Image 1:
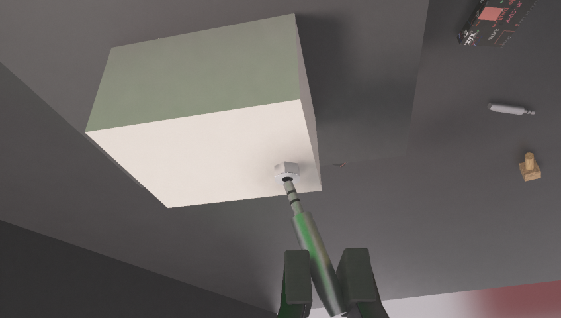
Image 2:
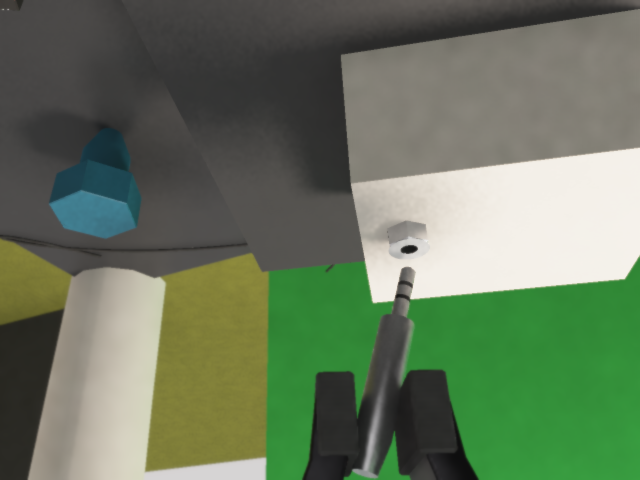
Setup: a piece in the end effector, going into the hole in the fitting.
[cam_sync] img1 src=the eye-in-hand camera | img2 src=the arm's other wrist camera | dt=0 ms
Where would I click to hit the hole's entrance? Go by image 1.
x=287, y=179
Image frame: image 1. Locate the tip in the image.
x=287, y=182
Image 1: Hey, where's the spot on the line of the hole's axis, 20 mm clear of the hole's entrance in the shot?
x=289, y=230
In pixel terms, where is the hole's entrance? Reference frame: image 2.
x=409, y=249
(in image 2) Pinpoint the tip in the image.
x=408, y=269
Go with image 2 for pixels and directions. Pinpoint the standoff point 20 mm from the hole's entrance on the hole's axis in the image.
x=420, y=330
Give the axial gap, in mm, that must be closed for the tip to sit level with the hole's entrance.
3.3 mm
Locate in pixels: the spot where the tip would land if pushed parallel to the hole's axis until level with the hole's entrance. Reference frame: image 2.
x=407, y=257
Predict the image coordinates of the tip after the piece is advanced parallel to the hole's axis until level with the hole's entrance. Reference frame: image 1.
x=287, y=174
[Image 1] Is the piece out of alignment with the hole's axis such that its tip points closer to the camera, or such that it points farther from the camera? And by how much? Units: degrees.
2° closer
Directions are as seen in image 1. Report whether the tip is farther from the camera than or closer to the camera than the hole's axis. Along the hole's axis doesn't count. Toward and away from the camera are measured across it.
closer
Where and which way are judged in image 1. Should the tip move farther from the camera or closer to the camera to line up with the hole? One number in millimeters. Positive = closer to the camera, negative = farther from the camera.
-3.6
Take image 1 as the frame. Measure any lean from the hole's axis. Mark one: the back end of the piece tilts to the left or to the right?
right
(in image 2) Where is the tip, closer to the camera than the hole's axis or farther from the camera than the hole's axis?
farther
